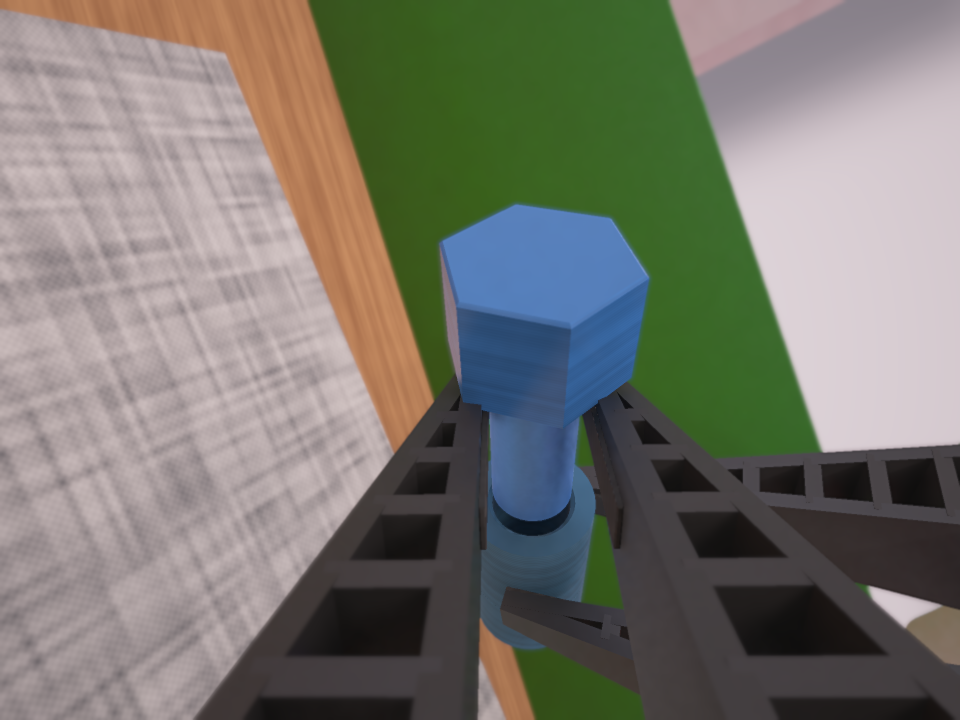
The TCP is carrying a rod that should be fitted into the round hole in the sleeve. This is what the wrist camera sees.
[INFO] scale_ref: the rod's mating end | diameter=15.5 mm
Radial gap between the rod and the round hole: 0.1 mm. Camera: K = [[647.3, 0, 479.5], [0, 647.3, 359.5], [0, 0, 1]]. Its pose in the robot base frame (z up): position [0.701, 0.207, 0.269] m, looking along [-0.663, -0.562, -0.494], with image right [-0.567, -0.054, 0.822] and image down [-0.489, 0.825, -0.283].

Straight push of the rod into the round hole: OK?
Yes. It's lined up and straight, so guide it straight in.
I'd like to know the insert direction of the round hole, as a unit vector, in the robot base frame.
[-0.83, 0.21, -0.52]
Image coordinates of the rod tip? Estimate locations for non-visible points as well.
(531, 486)
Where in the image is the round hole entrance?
(531, 498)
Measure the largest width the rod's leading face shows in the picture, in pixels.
79 px
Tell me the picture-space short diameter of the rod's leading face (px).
65 px
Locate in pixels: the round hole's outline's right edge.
(570, 501)
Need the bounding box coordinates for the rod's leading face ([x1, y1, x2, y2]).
[492, 455, 571, 520]
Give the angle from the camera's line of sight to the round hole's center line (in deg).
34°
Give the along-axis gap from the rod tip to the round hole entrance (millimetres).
4.2 mm
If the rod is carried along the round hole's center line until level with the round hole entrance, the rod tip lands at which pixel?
(531, 498)
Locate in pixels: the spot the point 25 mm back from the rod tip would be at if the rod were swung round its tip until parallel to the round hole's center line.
(534, 399)
